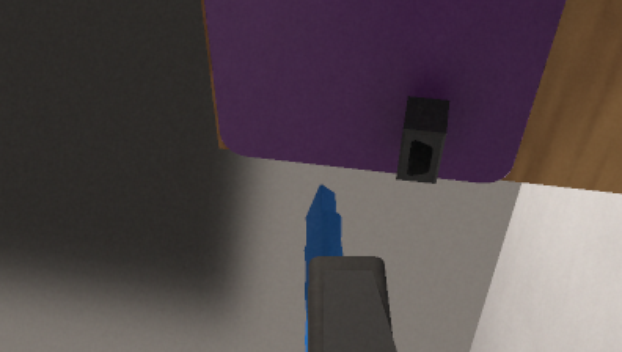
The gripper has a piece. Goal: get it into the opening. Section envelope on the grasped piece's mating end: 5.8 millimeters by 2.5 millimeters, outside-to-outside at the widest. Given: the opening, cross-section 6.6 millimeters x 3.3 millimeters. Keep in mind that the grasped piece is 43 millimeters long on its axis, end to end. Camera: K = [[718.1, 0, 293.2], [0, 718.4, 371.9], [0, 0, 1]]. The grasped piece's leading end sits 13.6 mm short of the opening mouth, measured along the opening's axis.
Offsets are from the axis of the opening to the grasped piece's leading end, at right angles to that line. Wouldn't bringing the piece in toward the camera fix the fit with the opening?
No
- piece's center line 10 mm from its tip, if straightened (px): (309, 259)
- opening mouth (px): (420, 159)
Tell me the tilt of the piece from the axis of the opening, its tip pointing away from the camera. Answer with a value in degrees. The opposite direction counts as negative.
+8
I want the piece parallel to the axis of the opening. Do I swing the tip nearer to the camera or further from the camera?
nearer
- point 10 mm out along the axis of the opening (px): (414, 208)
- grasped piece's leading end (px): (321, 202)
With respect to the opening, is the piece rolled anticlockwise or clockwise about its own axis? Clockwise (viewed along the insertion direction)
clockwise
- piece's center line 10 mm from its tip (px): (323, 251)
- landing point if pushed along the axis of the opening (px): (335, 135)
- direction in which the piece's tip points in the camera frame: [0.01, -0.76, 0.65]
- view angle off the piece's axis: 36°
